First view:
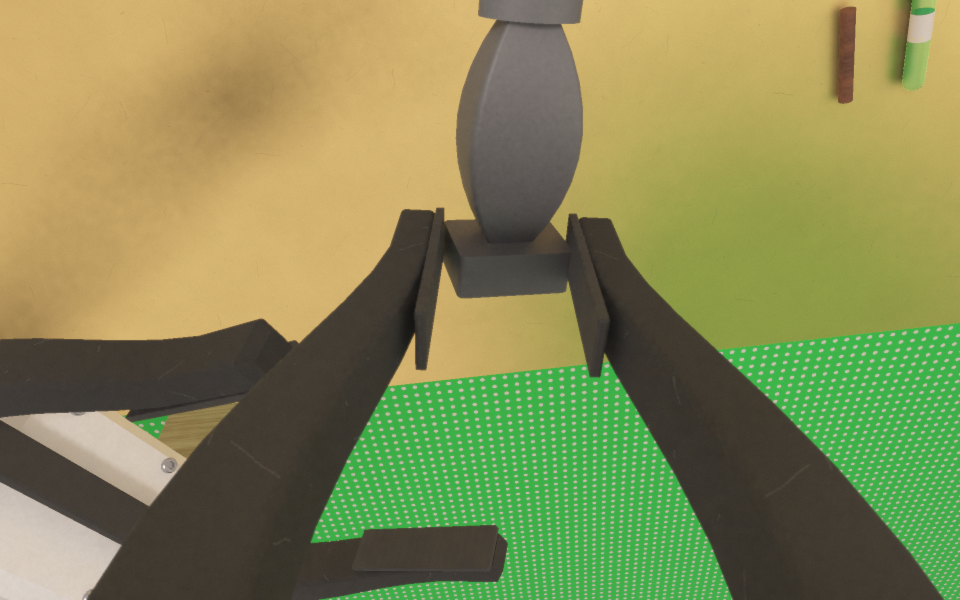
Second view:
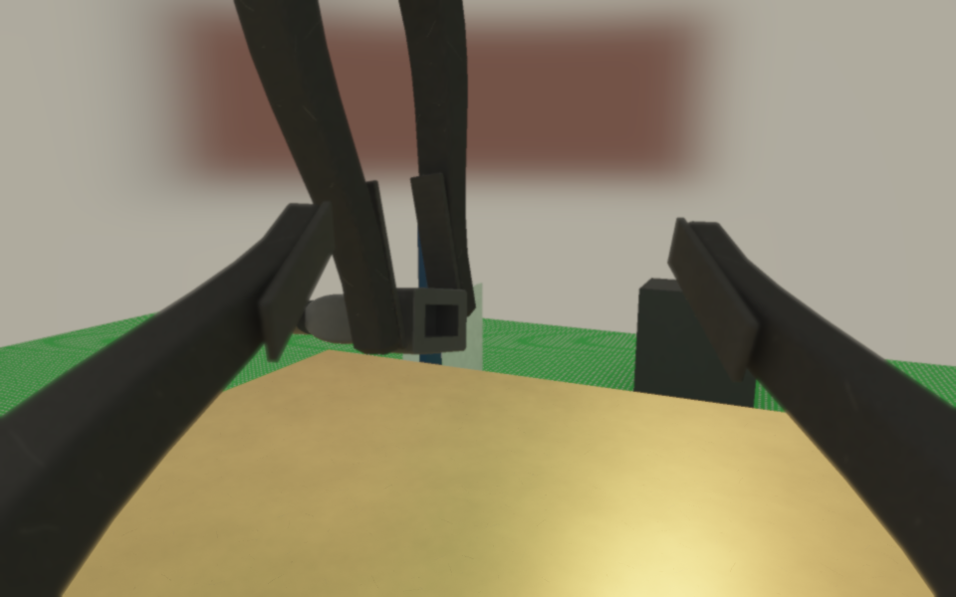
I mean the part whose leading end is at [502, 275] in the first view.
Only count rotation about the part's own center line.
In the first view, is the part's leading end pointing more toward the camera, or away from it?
Away
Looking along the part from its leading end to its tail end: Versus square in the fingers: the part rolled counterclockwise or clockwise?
Clockwise
